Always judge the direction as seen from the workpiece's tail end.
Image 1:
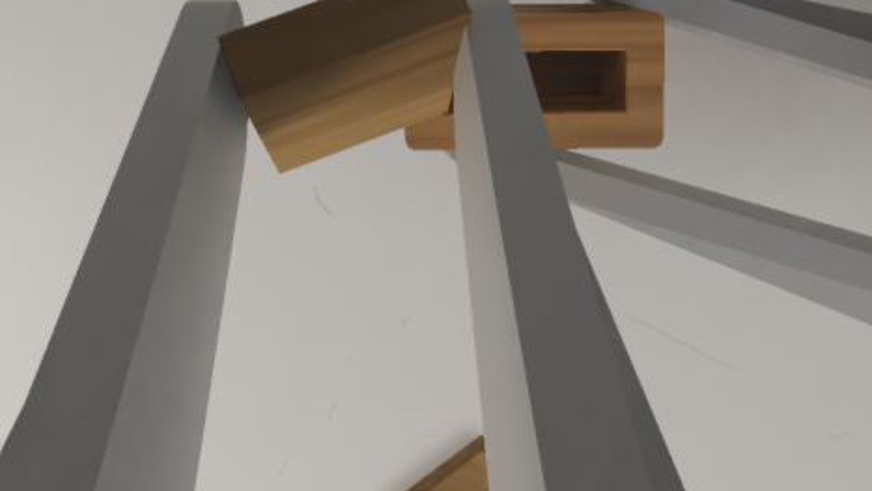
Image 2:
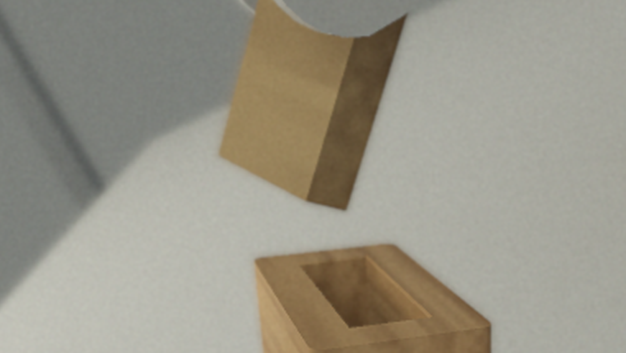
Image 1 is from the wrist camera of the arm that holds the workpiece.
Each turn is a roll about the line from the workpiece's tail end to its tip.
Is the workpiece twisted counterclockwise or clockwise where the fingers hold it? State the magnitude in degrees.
counterclockwise, 20 deg
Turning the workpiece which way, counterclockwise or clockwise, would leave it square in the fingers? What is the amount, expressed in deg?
clockwise, 20 deg
